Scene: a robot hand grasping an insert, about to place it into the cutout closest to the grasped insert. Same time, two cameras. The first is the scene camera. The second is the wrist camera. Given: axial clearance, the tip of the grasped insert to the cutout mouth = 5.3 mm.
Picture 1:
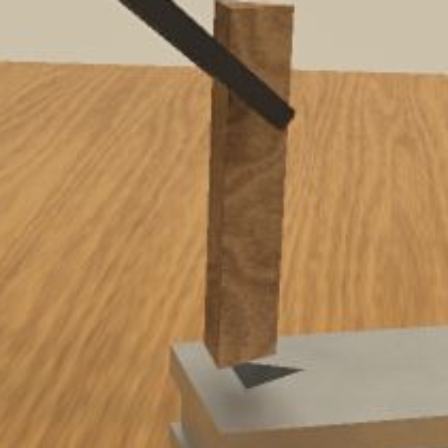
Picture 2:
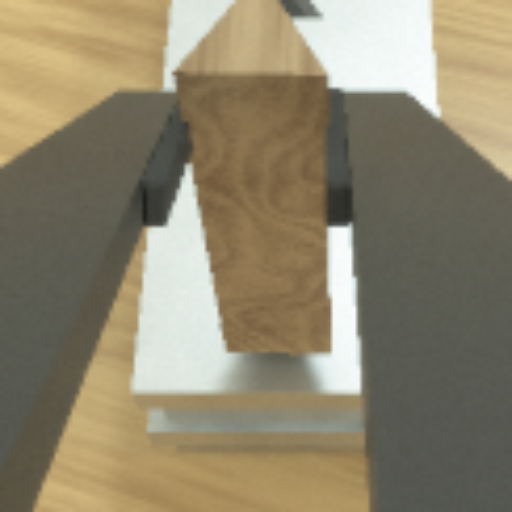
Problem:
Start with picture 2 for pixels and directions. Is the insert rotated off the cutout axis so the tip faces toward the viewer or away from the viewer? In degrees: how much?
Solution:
1° toward

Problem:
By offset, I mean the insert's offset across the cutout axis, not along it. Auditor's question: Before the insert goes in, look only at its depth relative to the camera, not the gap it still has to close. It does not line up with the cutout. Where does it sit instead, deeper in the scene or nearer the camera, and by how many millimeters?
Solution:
Nearer the camera, 6.8 mm

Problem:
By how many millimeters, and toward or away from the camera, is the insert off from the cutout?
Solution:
6.8 mm toward the camera.

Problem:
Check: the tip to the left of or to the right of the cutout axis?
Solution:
right

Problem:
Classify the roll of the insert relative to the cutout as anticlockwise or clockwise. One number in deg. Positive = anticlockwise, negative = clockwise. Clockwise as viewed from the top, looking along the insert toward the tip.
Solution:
-2

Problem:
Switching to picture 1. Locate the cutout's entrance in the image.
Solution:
(259, 372)

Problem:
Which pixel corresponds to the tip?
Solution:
(232, 355)

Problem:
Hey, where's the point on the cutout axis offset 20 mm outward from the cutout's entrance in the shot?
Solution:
(261, 288)

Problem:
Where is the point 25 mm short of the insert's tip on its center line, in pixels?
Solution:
(237, 246)

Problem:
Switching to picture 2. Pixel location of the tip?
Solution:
(279, 324)

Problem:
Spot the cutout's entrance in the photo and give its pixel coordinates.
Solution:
(271, 301)

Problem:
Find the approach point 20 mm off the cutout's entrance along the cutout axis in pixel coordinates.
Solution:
(267, 248)

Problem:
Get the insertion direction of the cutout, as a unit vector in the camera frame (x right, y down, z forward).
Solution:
[0.00, 0.59, 0.81]

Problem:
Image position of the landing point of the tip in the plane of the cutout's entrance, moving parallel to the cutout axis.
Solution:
(280, 337)

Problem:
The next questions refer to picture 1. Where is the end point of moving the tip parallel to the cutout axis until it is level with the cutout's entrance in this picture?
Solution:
(232, 377)

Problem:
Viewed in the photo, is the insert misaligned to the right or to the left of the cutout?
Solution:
Left

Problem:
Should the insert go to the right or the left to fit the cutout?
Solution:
It should go to the right.
